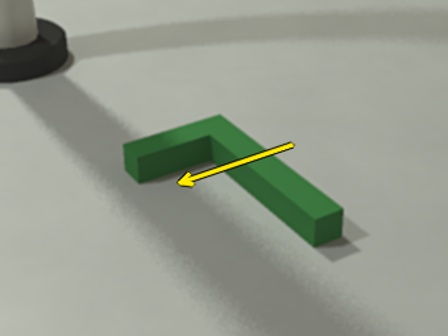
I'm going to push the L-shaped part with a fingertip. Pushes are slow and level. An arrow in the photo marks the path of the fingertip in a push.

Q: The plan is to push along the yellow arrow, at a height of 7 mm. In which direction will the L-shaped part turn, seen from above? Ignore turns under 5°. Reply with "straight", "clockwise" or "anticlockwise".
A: anticlockwise
